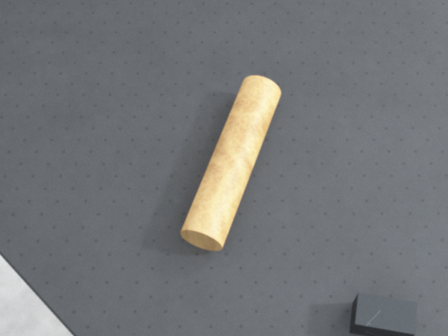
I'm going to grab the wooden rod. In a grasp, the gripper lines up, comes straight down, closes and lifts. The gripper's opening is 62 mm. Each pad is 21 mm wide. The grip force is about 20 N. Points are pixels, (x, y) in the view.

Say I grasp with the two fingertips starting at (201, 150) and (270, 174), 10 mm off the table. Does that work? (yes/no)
yes
